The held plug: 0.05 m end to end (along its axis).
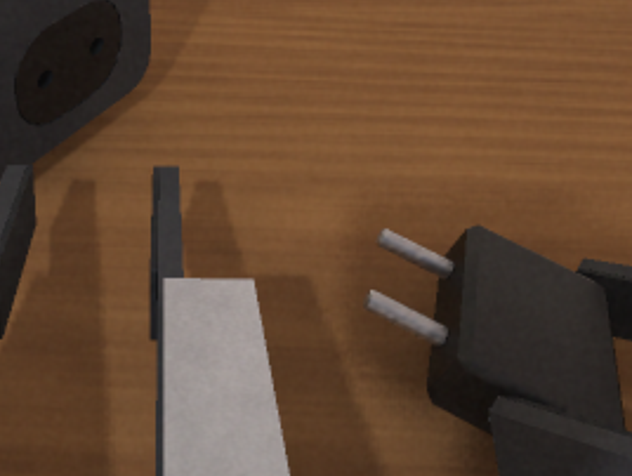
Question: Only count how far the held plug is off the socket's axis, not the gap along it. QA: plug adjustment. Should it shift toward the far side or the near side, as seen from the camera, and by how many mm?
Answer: Near side, 10.2 mm
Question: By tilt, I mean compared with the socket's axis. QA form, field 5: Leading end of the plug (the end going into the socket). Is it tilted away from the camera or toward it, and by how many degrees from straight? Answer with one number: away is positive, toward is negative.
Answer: -21.8°
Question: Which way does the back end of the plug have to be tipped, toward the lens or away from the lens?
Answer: Toward the lens
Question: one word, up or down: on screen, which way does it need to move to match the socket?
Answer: up
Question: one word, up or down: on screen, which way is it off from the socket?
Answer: down
